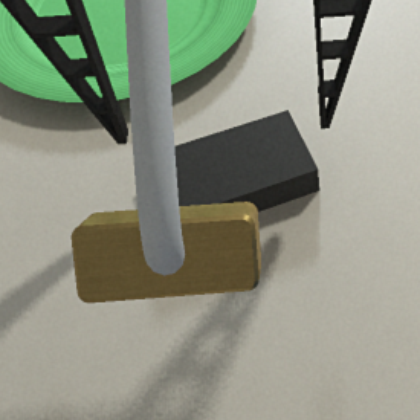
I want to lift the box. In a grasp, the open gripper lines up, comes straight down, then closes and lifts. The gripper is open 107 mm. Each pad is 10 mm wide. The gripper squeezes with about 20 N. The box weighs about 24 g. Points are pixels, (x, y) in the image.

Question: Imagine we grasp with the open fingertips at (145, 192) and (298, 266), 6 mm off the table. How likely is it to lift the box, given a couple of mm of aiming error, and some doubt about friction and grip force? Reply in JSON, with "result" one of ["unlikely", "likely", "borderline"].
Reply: {"result": "unlikely"}
